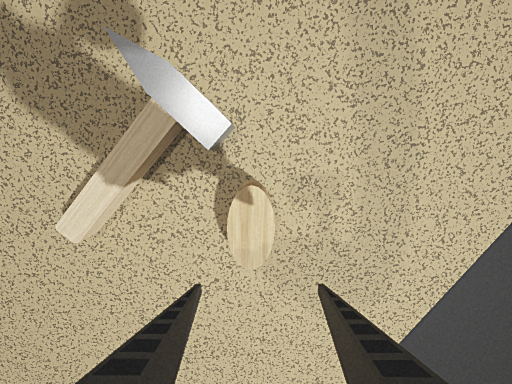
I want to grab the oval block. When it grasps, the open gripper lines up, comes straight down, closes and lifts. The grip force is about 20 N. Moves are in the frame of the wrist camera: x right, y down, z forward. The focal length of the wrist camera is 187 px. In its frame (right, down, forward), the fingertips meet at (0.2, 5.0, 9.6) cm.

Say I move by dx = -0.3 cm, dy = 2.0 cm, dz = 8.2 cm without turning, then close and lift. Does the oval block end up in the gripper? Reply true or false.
false

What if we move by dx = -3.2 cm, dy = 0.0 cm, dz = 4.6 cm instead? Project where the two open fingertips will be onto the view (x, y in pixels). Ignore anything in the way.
(177, 257) and (255, 257)

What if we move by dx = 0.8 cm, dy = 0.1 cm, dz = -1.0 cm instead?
(212, 302) and (343, 302)

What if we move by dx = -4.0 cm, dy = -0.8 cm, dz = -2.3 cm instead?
(83, 298) and (234, 298)

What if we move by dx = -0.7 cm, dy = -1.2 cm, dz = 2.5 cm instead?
(201, 249) and (293, 249)
